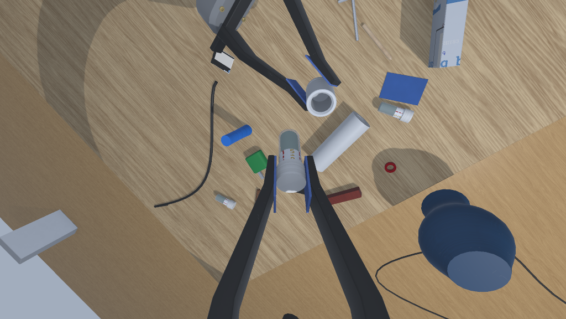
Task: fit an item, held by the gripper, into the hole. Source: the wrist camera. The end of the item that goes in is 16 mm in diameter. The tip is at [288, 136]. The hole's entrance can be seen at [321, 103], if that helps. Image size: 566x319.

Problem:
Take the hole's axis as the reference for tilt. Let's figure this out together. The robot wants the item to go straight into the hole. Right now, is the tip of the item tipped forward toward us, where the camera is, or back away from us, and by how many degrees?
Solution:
Forward toward us, 5 degrees.
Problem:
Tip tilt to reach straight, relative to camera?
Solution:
5° away from the camera.
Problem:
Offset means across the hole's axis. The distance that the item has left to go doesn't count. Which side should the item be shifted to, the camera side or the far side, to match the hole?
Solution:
The camera side, 15 mm.
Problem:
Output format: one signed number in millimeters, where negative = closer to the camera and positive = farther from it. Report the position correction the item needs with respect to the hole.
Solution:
-15
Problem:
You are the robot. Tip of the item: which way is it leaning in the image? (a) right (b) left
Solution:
b
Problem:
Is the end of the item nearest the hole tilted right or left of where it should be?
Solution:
left
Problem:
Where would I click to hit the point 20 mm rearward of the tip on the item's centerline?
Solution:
[289, 153]
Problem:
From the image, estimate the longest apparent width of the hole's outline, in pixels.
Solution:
21 px
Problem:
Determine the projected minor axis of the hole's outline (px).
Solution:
19 px
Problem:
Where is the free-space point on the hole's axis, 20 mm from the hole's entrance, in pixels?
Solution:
[322, 116]
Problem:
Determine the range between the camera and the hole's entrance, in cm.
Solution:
19.5 cm
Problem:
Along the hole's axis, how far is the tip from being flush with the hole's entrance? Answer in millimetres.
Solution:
23 mm
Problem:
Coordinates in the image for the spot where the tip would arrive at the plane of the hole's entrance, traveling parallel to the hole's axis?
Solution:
[290, 121]
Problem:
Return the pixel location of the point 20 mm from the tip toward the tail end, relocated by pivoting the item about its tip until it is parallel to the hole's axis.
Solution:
[287, 152]
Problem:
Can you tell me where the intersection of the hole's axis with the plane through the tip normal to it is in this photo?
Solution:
[323, 118]
